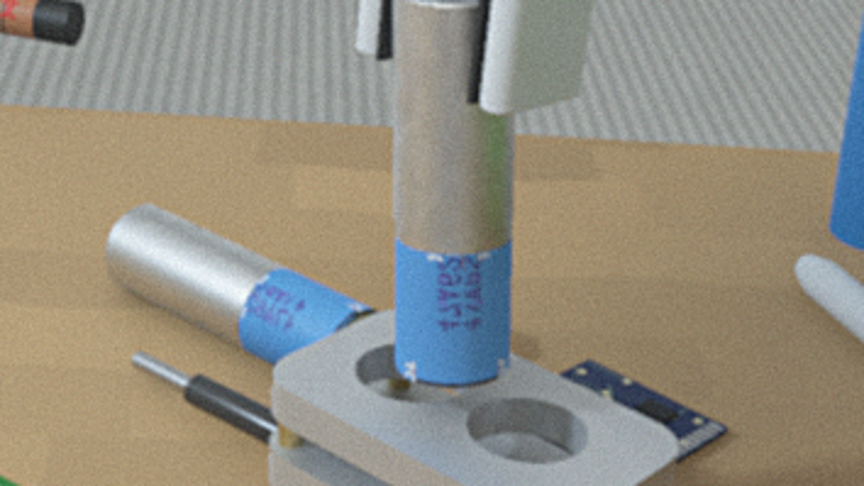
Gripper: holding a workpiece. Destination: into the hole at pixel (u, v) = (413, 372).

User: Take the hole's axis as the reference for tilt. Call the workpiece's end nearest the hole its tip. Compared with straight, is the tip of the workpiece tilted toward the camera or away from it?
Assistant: The tip is tilted 4° toward the camera.
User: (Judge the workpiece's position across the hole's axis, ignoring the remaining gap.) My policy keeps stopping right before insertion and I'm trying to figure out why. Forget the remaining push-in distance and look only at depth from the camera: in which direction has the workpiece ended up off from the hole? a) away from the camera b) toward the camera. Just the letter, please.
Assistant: b
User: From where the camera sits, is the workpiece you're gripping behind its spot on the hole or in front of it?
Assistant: In front
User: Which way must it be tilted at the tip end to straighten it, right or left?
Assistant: left
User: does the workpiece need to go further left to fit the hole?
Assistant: yes
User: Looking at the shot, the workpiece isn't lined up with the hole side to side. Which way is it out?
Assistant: Right
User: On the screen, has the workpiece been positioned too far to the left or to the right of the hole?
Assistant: It has been positioned too far to the right.
